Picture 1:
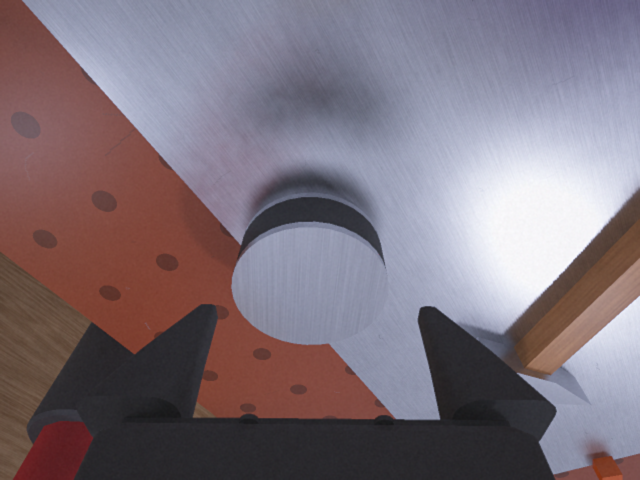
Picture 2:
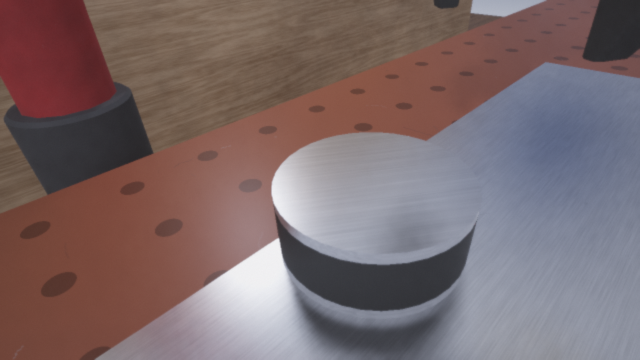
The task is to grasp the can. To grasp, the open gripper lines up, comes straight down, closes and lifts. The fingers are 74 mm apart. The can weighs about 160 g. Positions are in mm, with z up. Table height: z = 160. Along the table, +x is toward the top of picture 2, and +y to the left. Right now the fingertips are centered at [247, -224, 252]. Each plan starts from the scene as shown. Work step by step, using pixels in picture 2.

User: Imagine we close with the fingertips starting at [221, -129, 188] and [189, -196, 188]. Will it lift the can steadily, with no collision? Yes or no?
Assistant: Open fingertips: [242, 231] and [438, 294]
Their height above the table: 28 mm
Way in: clear.
The fingers overlap it by 7 mm from their tips.
They only catch its edge, so the first finger pushes it aside.
Answer: No

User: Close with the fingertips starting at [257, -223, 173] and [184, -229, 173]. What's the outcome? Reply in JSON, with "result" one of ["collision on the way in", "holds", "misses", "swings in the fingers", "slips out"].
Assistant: Open fingertips: [453, 195] and [543, 336]
Their height above the table: 13 mm
Way in: a finger hits the can at [451, 154].
Answer: {"result": "collision on the way in"}
